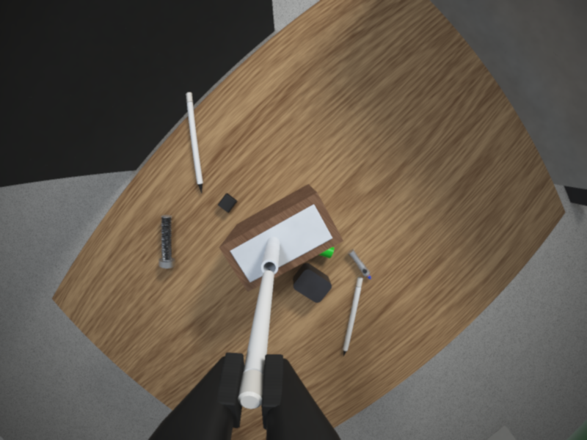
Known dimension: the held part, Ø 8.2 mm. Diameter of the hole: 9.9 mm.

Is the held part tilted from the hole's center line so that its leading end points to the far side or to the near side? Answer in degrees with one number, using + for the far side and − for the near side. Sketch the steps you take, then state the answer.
If it were straight, the held part would be seen about 21° from end-on
It's seen about 18° from end-on
Its back end leans 21 - 18 = 3° to the near side, so its leading end points to the far side
So: +3
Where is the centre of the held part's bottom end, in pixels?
(269, 269)
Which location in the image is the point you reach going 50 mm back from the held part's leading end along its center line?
(265, 294)
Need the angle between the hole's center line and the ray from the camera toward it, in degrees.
20°
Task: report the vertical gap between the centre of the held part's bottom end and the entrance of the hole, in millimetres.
5.5 mm
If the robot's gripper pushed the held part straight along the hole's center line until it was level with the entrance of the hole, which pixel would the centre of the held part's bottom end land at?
(269, 267)
